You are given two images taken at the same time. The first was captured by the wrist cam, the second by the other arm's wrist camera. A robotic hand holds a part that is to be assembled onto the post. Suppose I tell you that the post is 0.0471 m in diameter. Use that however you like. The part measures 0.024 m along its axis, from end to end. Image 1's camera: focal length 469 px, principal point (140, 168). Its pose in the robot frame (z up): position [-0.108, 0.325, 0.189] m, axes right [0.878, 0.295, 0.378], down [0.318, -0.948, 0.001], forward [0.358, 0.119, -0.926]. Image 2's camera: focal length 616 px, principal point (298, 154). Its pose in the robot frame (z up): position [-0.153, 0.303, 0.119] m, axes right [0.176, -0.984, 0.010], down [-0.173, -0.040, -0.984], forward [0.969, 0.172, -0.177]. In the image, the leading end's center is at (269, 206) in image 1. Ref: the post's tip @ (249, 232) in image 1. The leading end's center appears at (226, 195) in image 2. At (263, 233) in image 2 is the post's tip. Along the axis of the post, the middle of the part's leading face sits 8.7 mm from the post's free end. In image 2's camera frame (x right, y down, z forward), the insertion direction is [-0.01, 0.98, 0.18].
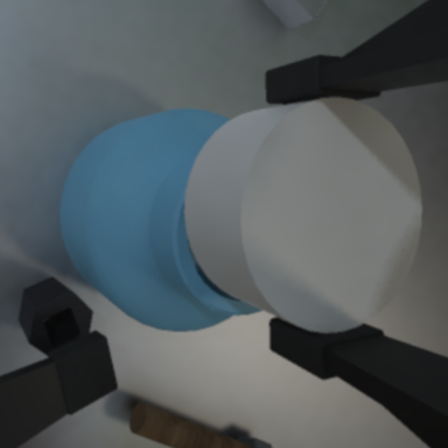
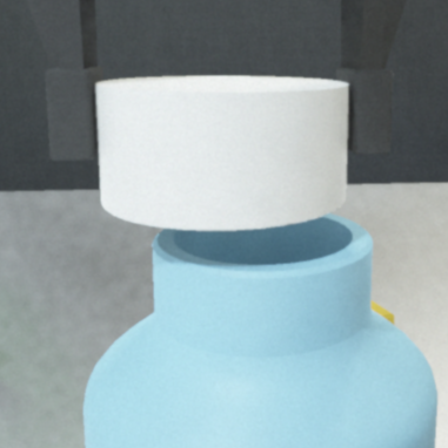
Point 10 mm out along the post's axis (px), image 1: (271, 236)
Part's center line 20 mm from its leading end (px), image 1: (326, 213)
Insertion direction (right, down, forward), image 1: [-0.38, 0.00, 0.93]
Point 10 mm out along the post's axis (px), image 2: (263, 188)
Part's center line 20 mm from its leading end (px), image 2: (225, 101)
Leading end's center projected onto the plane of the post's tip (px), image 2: (227, 234)
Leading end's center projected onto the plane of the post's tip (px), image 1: (250, 203)
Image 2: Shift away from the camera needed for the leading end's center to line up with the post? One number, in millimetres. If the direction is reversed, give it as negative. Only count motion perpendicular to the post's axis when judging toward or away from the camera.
0.2
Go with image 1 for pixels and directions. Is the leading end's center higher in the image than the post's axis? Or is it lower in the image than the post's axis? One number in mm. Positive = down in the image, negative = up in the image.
-7.8
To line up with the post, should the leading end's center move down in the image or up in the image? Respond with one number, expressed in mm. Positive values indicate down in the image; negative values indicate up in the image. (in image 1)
7.8
